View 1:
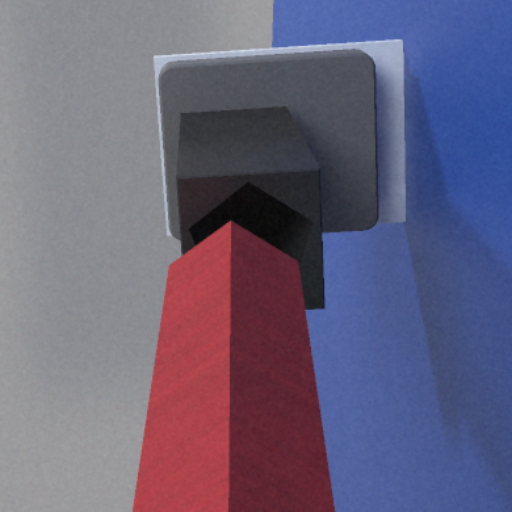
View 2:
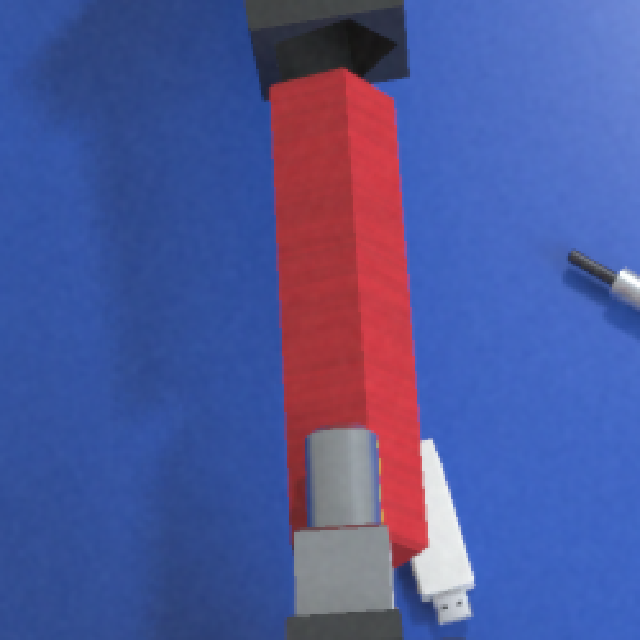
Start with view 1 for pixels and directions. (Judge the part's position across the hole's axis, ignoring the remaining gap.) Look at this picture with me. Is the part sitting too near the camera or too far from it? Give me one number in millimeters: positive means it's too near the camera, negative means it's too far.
-2.6 mm
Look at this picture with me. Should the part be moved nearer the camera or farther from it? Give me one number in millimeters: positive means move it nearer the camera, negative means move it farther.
+2.6 mm
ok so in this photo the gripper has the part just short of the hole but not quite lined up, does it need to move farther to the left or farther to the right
farther to the right
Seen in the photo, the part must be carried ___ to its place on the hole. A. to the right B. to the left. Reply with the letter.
A
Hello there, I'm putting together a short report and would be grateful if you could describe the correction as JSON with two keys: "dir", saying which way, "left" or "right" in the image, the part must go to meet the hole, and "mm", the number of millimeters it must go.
{"dir": "right", "mm": 5.3}
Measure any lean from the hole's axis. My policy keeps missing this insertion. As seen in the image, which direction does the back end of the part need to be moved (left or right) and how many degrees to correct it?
Right, 3 degrees
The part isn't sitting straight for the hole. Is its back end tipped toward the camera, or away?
Away
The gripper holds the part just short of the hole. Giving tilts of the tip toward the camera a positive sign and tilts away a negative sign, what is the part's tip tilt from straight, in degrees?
+6°
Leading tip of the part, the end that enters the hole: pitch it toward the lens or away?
Away
